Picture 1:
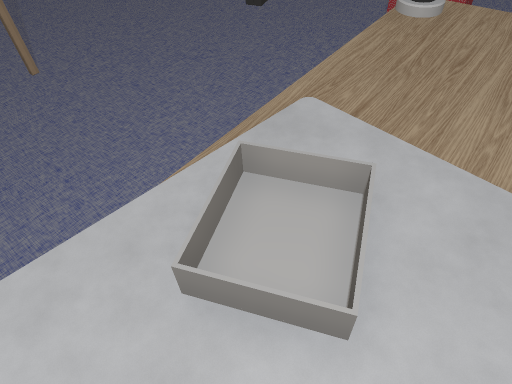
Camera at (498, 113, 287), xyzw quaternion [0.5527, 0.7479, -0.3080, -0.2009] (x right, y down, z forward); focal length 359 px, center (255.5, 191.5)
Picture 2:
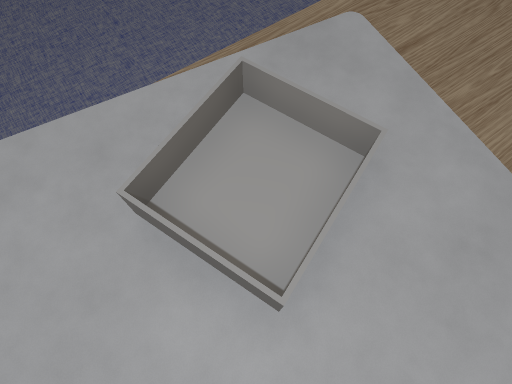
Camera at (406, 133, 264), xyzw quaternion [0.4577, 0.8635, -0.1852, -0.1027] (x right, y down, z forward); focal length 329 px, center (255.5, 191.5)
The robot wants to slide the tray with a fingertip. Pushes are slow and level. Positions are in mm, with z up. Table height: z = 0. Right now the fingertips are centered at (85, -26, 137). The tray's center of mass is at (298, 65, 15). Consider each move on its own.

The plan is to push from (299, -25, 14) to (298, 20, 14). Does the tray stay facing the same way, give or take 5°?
Yes.

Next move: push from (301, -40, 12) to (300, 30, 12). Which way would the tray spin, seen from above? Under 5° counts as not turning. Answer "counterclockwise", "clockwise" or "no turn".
no turn

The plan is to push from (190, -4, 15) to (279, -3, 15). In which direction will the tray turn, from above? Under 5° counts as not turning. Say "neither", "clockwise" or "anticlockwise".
anticlockwise

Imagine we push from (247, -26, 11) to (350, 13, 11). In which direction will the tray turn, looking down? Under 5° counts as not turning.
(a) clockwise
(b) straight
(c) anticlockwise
c

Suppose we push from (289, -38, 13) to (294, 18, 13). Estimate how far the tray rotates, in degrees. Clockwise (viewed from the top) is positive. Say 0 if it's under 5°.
0

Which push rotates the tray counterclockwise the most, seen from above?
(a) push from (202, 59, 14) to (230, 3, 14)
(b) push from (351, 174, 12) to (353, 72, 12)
(a)

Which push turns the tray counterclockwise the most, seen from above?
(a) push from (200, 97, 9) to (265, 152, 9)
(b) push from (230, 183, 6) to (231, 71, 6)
(b)
